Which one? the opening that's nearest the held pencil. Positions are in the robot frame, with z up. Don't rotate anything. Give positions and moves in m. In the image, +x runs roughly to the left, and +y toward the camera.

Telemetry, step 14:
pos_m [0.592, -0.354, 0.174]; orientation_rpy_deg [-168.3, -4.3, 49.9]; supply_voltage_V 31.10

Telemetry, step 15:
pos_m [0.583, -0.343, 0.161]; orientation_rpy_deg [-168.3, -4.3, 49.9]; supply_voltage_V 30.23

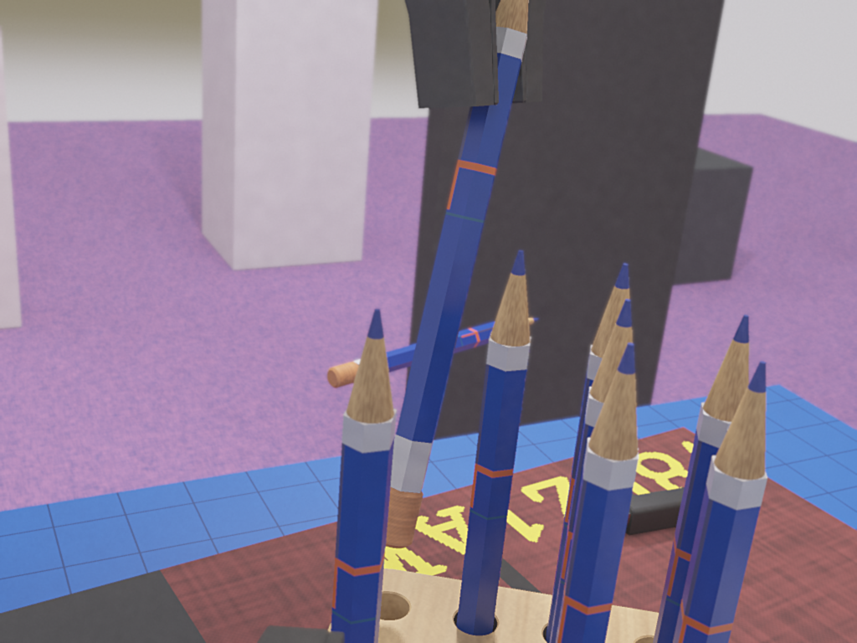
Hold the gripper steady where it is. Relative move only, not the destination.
[0.000, 0.000, 0.000]
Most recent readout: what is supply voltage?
30.23 V
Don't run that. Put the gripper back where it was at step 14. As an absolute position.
[0.592, -0.354, 0.174]
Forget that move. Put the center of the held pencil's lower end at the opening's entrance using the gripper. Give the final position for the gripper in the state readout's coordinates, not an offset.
[0.582, -0.343, 0.144]
